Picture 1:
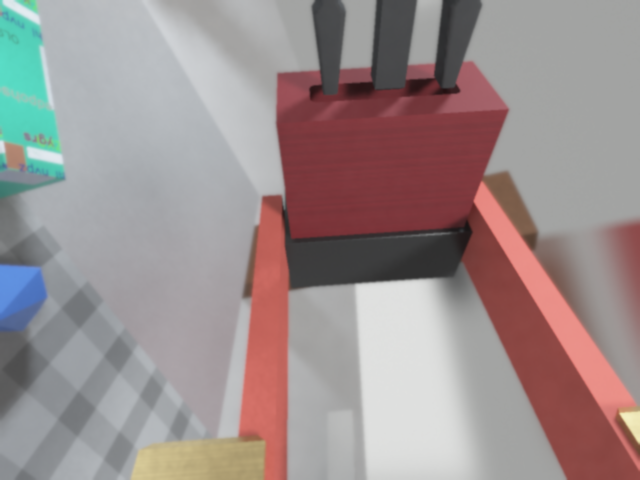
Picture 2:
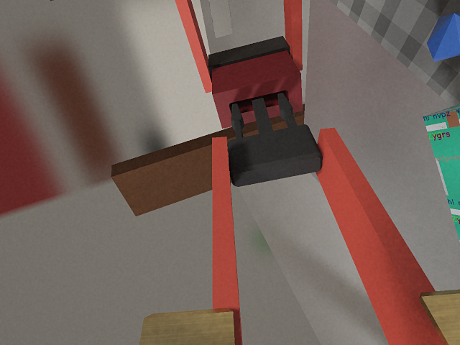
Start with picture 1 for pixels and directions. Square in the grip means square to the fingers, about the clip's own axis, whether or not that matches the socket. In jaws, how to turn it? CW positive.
+9°

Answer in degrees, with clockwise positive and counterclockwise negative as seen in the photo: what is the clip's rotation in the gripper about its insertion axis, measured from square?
-9°
